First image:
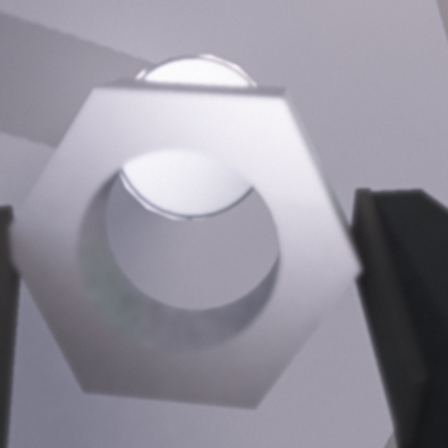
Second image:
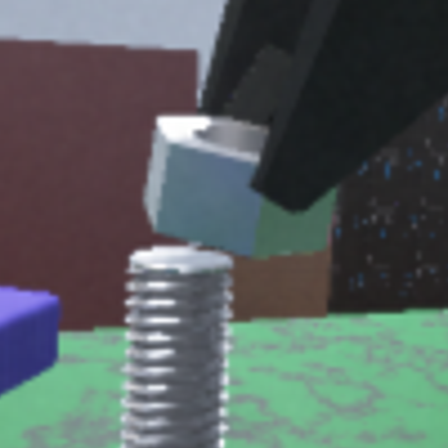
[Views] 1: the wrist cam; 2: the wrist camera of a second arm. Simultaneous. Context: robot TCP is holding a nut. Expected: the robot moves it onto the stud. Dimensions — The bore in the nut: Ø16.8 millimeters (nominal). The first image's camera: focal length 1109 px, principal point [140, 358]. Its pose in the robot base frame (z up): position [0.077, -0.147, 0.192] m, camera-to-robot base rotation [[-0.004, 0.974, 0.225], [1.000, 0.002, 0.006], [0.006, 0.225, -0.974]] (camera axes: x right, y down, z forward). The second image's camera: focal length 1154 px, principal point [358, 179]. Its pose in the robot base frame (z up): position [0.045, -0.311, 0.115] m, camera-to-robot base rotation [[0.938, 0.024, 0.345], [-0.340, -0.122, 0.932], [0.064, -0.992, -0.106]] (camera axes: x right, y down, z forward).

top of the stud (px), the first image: [193, 138]
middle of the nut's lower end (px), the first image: [194, 223]
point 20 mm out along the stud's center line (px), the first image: [206, 147]
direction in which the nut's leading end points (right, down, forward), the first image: [0.15, -0.31, 0.94]
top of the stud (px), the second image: [182, 257]
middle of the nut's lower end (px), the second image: [232, 227]
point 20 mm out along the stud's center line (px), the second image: [188, 124]
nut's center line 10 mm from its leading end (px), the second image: [244, 164]
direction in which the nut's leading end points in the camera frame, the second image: [-0.20, 0.96, 0.22]
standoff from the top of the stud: 4.7 mm
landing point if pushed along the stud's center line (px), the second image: [231, 257]
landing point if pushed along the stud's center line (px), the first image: [191, 217]
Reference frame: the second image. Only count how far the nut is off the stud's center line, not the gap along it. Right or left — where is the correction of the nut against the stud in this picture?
Left
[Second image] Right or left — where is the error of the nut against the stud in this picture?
Right
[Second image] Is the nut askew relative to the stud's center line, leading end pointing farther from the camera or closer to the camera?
farther
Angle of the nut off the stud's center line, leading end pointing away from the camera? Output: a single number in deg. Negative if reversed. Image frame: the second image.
7
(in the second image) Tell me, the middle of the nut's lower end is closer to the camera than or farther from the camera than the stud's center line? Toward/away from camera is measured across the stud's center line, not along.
farther
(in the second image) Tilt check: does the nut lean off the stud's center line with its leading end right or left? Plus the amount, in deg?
left, 7°
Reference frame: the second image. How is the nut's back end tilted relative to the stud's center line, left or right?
right
